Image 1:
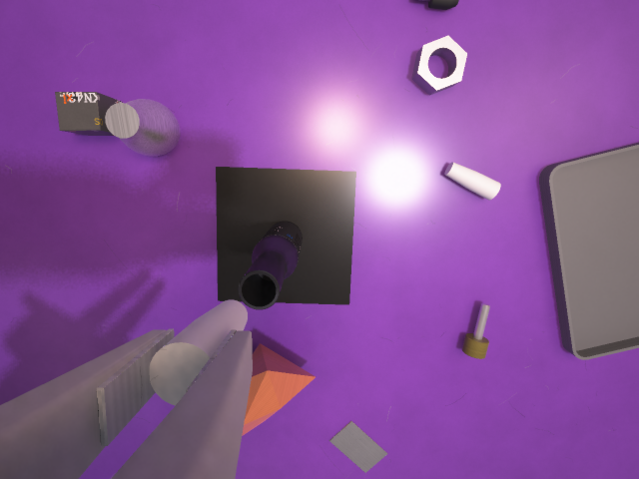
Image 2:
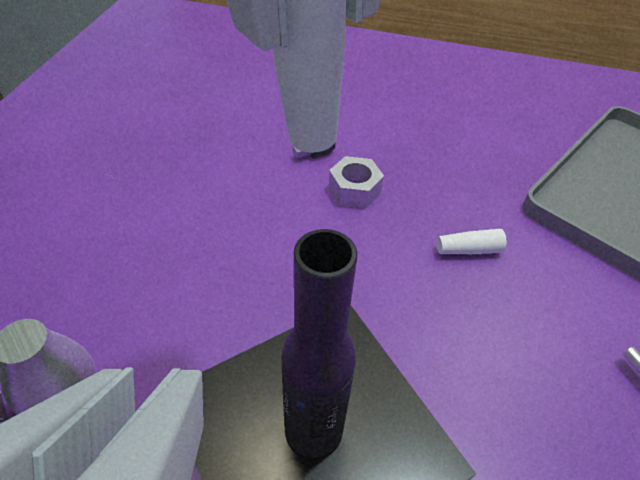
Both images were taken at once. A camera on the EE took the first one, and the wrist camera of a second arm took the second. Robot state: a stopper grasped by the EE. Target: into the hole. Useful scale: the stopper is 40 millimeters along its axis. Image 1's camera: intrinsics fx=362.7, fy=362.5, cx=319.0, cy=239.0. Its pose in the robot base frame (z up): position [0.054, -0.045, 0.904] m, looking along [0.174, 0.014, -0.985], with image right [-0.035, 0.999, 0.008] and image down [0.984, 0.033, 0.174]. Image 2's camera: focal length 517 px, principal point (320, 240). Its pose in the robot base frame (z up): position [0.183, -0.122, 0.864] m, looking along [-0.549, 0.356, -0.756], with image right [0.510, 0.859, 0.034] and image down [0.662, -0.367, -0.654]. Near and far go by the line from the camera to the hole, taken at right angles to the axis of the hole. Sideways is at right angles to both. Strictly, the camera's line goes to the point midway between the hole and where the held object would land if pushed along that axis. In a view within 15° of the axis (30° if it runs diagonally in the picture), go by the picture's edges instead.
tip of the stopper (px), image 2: (313, 137)
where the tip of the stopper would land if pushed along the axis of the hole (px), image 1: (252, 281)
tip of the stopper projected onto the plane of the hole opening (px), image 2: (309, 246)
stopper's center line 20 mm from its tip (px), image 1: (211, 339)
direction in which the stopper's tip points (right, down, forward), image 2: [0.03, 0.67, 0.74]
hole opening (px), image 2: (325, 251)
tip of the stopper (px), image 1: (231, 315)
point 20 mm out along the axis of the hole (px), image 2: (329, 202)

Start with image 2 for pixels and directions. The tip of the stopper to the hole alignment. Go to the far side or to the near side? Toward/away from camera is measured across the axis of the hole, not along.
near side
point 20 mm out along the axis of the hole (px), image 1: (250, 306)
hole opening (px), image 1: (258, 290)

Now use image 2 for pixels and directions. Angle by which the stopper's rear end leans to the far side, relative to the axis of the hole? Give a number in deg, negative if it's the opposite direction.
1.2
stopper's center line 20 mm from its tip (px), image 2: (309, 56)

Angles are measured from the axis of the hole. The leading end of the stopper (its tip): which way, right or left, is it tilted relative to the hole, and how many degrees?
Right, 3.7°
